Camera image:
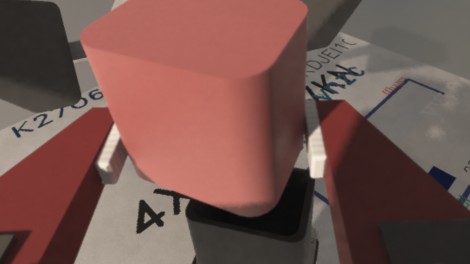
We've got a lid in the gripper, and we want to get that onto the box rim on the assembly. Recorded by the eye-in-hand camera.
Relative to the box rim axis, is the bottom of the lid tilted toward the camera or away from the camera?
away
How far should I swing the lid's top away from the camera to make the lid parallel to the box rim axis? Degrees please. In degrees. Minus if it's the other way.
3
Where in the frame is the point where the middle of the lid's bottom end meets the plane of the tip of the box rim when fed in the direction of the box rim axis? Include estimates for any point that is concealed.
[225, 185]
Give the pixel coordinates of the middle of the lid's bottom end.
[221, 150]
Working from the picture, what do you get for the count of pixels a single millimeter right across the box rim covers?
4.9
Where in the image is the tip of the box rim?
[252, 193]
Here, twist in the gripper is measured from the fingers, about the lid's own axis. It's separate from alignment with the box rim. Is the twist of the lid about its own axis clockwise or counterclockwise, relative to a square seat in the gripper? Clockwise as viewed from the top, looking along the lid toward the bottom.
clockwise
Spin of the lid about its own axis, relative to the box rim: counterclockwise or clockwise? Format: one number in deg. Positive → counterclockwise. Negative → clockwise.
-9
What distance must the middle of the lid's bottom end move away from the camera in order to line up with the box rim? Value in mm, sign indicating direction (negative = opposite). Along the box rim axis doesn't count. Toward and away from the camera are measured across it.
-2.9
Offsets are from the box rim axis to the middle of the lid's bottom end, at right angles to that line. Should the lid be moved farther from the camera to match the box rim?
No
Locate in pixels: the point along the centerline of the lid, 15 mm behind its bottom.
[210, 91]
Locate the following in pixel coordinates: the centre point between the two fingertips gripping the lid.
[220, 111]
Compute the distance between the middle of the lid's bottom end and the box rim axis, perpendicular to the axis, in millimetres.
6.1
